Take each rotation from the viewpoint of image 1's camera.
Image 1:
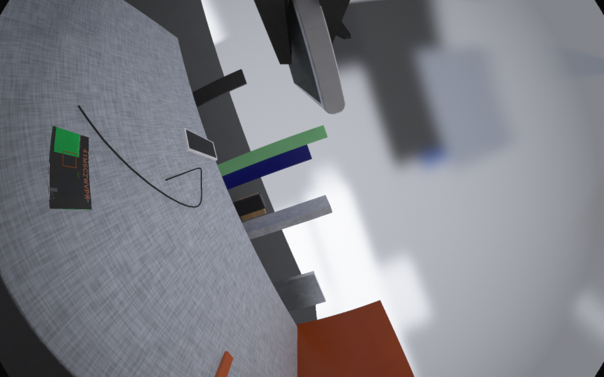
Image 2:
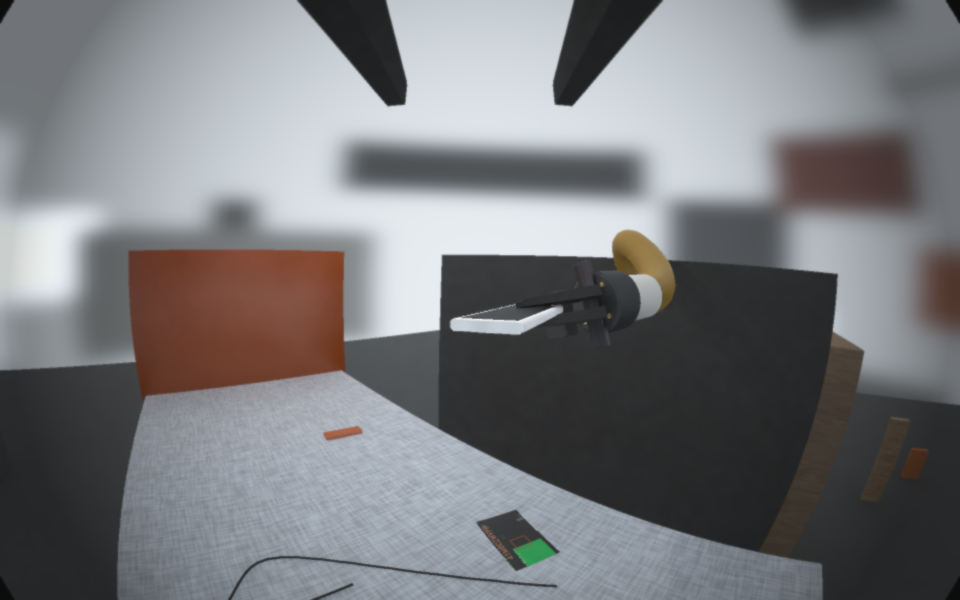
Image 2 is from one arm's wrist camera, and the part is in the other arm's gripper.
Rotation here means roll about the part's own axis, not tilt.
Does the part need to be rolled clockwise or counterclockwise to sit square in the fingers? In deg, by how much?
Clockwise, 15°
